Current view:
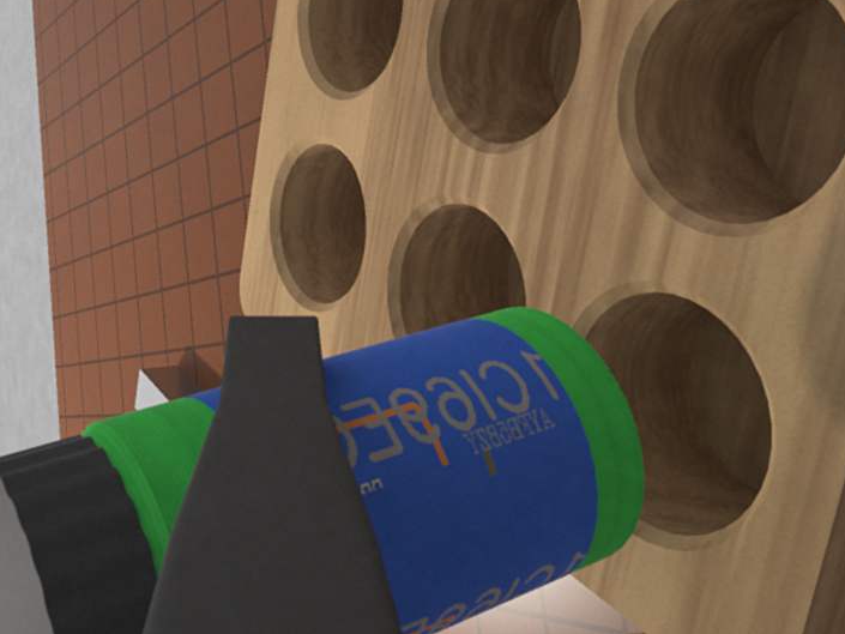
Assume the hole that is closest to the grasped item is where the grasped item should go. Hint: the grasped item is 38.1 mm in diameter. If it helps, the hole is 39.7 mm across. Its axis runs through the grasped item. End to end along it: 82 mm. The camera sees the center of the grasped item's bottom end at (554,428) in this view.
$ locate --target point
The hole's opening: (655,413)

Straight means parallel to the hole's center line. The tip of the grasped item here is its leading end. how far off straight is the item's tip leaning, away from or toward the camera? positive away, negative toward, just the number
-6°
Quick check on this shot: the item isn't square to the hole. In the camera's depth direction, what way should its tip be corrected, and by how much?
Away from the camera, 6°
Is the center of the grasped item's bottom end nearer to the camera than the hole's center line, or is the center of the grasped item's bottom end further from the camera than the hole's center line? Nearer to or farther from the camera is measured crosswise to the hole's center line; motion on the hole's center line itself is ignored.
nearer
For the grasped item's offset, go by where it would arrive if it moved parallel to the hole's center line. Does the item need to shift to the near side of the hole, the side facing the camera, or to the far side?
far
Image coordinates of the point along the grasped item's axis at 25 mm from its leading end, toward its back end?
(419,476)
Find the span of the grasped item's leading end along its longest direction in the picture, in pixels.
238
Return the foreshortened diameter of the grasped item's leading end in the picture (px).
142
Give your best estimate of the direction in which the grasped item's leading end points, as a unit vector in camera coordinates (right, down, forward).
[0.87, -0.15, 0.46]
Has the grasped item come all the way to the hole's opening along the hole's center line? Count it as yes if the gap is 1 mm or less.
no
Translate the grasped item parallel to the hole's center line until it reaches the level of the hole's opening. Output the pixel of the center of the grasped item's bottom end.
(672,409)
